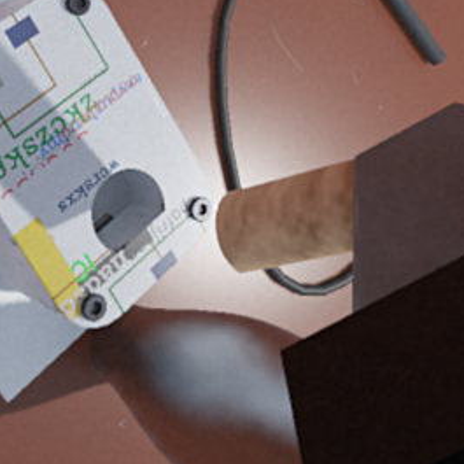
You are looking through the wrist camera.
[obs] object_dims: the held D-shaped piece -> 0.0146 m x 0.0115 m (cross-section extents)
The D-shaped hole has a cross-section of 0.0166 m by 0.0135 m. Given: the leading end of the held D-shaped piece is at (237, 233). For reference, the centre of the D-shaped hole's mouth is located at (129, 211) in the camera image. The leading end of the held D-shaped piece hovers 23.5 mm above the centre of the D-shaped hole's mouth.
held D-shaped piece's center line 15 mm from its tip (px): (308, 216)
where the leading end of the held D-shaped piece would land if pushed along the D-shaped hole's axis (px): (171, 217)
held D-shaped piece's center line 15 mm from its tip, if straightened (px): (290, 246)
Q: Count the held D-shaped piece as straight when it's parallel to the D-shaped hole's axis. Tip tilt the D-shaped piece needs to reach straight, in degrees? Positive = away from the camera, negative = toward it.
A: +16.3°
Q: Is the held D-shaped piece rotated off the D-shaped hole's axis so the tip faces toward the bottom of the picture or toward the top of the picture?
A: down
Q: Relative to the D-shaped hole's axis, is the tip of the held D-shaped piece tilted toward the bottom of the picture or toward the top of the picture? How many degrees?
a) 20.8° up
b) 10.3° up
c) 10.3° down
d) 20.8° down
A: d
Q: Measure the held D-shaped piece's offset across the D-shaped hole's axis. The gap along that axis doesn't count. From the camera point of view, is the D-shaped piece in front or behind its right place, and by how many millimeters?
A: Behind, 9.8 mm
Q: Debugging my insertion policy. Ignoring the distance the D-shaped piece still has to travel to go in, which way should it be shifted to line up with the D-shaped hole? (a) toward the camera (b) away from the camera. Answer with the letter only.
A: a
